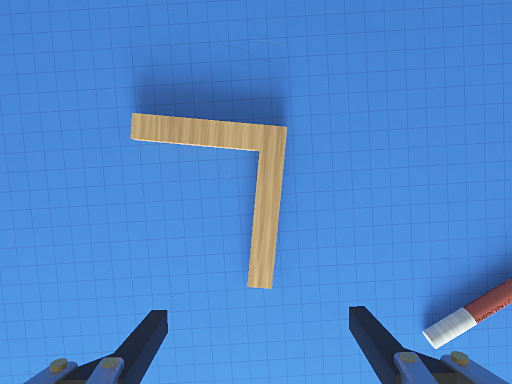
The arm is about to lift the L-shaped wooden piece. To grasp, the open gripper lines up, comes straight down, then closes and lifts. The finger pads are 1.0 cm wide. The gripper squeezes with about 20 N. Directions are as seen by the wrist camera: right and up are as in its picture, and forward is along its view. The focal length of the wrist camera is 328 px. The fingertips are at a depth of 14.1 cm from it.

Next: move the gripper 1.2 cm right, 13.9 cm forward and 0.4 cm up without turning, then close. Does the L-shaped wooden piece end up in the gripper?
Yes.

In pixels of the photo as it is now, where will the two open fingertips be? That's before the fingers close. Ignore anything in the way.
(226, 252) and (317, 251)

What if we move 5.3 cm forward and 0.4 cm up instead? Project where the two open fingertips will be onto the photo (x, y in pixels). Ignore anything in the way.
(191, 279) and (323, 277)

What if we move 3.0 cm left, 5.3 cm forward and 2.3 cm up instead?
(141, 247) and (273, 244)

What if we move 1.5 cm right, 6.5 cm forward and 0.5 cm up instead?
(218, 272) and (342, 270)

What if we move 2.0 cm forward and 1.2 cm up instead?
(178, 280) and (337, 277)

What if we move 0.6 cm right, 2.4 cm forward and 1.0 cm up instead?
(191, 283) and (347, 280)

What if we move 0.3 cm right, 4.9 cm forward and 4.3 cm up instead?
(196, 214) and (330, 211)

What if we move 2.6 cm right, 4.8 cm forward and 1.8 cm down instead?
(235, 319) and (370, 316)
